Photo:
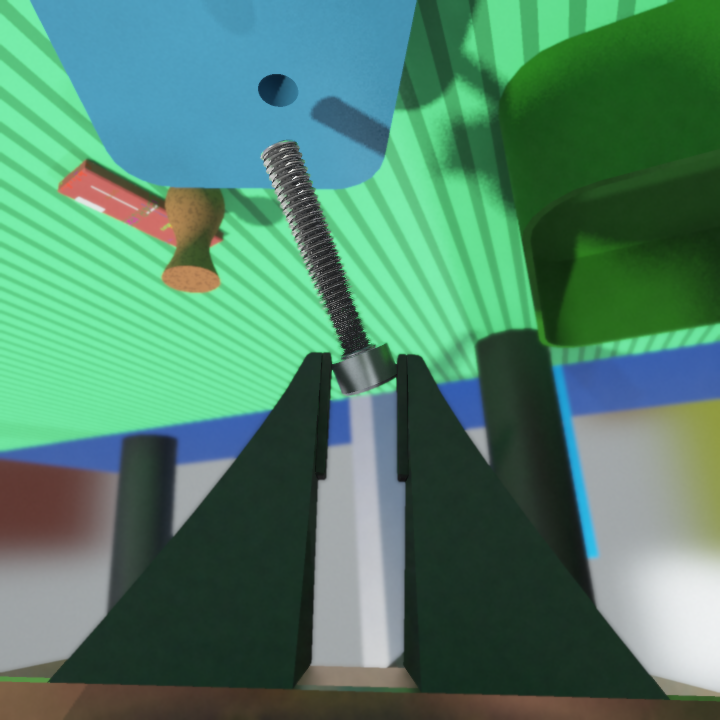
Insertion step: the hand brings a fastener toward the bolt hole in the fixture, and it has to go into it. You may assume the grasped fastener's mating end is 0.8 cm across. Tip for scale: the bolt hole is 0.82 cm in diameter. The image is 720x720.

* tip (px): [278, 148]
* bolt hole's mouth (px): [278, 90]
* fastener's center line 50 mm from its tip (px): [371, 385]
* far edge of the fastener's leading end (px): [276, 156]
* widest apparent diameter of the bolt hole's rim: 41 px
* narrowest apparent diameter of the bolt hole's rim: 32 px
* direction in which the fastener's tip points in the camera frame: [-0.36, -0.93, -0.07]
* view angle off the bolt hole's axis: 43°
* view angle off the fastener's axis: 71°

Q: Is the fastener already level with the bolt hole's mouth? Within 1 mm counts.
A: no
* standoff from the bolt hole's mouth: 14.7 mm
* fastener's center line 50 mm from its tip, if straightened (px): [280, 395]
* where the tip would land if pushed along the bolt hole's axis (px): [278, 91]

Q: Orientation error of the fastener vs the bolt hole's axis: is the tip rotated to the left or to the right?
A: left

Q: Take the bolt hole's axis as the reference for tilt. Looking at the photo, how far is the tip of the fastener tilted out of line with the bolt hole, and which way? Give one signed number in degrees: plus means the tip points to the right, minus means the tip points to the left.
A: -21°

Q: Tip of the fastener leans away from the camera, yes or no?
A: No

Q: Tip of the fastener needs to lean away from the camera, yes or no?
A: Yes

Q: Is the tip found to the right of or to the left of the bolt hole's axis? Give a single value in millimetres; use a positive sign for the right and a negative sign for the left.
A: 0.0
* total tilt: 29°
